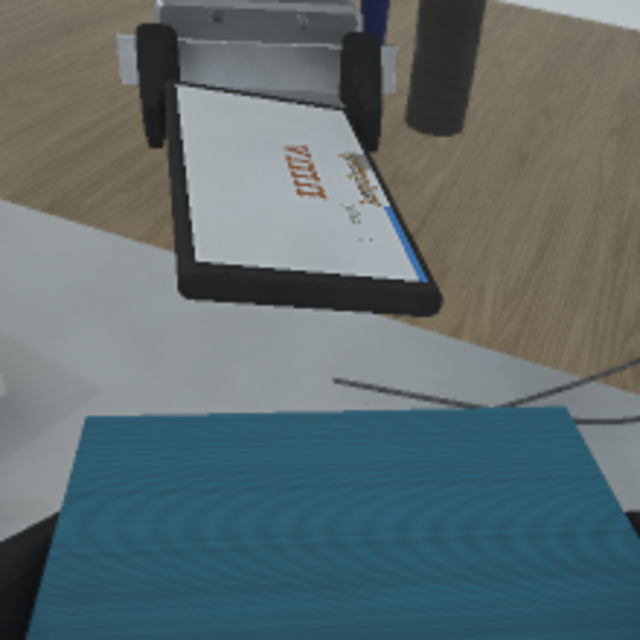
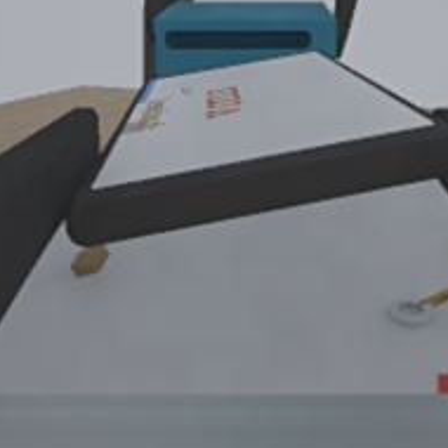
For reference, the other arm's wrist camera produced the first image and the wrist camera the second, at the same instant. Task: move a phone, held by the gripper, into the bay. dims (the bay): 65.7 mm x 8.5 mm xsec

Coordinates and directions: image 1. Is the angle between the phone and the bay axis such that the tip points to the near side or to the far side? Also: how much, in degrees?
Far side, 6°
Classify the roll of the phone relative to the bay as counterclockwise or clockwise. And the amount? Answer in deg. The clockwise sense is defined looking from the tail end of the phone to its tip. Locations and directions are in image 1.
Counterclockwise, 9°
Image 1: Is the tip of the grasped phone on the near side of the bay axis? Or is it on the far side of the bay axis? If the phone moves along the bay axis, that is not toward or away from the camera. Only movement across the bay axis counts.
Far side
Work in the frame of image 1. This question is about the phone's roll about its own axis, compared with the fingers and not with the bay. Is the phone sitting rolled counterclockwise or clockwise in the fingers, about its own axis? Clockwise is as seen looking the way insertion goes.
Counterclockwise
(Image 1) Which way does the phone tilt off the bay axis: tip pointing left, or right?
Right
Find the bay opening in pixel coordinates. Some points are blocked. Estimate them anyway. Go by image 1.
(353, 451)
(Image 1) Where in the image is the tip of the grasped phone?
(318, 297)
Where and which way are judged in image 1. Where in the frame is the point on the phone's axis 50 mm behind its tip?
(287, 197)
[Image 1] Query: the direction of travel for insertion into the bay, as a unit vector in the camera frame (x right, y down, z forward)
[0.11, 0.63, -0.77]
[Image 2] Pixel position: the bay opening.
(237, 39)
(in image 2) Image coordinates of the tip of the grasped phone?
(235, 75)
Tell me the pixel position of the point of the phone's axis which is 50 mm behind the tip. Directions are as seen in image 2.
(244, 103)
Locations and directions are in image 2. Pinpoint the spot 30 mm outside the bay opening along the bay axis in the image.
(234, 53)
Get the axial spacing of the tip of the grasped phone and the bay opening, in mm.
57.8 mm
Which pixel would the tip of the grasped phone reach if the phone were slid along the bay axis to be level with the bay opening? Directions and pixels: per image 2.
(241, 43)
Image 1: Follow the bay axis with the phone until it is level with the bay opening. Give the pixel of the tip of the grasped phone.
(343, 458)
